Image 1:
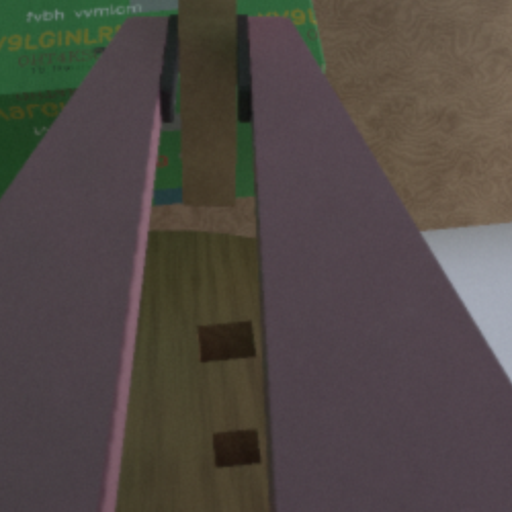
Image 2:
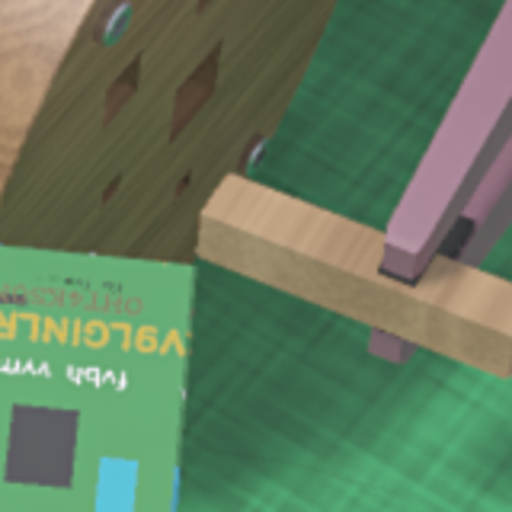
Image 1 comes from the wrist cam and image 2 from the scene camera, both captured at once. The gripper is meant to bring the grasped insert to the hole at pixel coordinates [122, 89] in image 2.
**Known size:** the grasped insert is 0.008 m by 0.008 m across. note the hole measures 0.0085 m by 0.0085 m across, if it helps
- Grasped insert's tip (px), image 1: x=209, y=191
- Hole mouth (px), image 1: x=226, y=341
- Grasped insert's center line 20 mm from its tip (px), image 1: x=208, y=77
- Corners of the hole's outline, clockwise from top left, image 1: x=197, y=326, x=251, y=320, x=256, y=356, x=199, y=362
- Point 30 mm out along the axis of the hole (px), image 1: x=210, y=165
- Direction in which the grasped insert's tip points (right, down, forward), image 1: [0.00, 0.90, 0.43]
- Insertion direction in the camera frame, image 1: [0.07, 0.94, 0.33]
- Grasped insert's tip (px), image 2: x=211, y=213
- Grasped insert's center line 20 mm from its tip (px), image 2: x=354, y=270
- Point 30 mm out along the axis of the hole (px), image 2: x=317, y=197
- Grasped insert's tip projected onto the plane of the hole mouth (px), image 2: x=79, y=140
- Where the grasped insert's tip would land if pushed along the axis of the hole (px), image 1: x=219, y=301

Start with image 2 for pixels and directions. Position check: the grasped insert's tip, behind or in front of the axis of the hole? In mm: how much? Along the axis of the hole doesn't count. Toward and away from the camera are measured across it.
In front, 5.4 mm

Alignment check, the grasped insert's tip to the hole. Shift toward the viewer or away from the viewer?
Away

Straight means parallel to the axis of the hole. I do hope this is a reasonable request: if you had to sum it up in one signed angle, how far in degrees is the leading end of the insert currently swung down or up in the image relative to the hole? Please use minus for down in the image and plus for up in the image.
-7°

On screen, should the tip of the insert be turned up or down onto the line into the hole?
up
